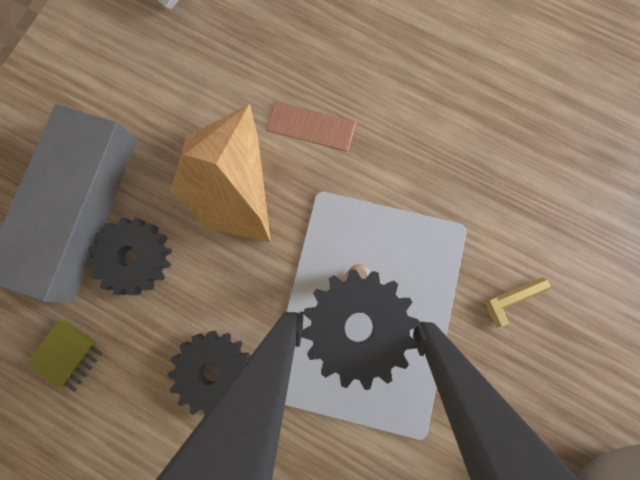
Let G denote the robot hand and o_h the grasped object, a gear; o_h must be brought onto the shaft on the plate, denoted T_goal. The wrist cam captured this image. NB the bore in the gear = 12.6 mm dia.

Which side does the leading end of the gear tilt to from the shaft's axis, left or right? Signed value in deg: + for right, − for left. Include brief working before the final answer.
Leading end at (357, 326)
10 mm back along its center line: (360, 328)
If it were straight, that would be at (360, 328)
The difference has a component of 0.0 px right
At about 2.42 px/mm, that's 0.0 / 2.42 = 0.0 mm
Its tail end leans asin(0.0 / 10) = 0° that way
Final answer: 0

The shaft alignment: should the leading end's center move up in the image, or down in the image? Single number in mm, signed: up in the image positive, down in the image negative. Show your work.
Leading end at (357, 326), shaft at (359, 275)
Gap along the axis ≈ 24.8 mm
Pushed straight on, it lands at (353, 322)
Its miss has a component of 47.5 px down in the image
Scale that way ≈ 2.0 px/mm
Offset = 47.5 / 2.0 = 23.8 mm
Final answer: +23.8

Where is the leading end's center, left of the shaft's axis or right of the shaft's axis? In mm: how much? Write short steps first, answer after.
Leading end at (357, 326), shaft at (359, 275)
Gap along the axis ≈ 24.8 mm
Pushed straight on, it lands at (353, 322)
Its miss has a component of 6.4 px left
Scale that way ≈ 1.98 px/mm
Offset = 6.4 / 1.98 = 3.2 mm
Final answer: 3.2 mm left

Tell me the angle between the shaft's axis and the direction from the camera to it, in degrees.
6

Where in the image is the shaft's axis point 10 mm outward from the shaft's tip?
(361, 274)

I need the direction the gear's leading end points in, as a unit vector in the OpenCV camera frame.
[0.01, 0.15, 0.99]

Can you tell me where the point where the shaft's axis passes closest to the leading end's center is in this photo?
(364, 272)
